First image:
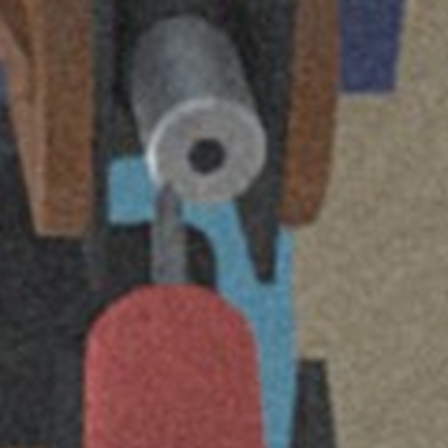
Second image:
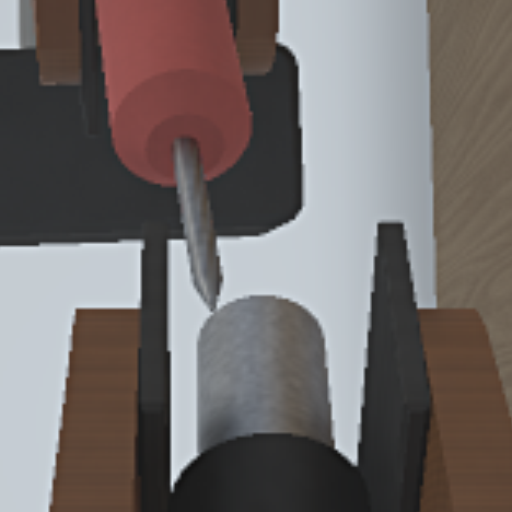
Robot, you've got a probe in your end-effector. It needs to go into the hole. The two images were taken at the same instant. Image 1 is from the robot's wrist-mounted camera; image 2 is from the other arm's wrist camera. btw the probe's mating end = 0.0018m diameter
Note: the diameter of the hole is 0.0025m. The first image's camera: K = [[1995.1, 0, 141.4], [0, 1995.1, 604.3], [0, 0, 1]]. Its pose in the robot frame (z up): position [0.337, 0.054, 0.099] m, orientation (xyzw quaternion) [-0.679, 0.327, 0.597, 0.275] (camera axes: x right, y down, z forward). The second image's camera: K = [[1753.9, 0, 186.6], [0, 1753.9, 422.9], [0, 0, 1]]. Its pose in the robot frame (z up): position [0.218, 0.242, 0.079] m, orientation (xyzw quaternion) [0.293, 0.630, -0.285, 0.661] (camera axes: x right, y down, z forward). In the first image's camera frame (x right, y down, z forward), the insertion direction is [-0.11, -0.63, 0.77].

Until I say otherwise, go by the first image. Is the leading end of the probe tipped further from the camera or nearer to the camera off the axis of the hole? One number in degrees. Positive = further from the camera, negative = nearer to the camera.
-1
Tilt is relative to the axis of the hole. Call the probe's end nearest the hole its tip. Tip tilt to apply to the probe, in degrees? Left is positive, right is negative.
+6°
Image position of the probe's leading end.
(167, 182)
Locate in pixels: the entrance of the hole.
(207, 156)
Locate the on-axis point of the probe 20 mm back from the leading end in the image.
(173, 377)
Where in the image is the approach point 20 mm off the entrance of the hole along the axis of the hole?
(257, 329)
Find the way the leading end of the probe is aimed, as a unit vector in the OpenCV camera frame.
[-0.01, -0.67, 0.74]
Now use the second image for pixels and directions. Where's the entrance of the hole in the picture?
(260, 341)
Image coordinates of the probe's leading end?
(212, 310)
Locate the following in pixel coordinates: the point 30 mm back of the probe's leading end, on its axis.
(165, 31)
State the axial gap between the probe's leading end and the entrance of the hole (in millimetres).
2 mm
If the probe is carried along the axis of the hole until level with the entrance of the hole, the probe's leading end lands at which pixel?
(213, 333)
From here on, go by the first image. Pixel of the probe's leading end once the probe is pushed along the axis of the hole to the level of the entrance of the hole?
(163, 166)
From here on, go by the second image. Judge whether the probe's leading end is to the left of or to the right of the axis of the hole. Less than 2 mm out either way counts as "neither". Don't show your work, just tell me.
Left
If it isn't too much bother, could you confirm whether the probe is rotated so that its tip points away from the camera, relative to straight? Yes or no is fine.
Yes
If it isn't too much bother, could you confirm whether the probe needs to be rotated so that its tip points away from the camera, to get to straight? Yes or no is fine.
No
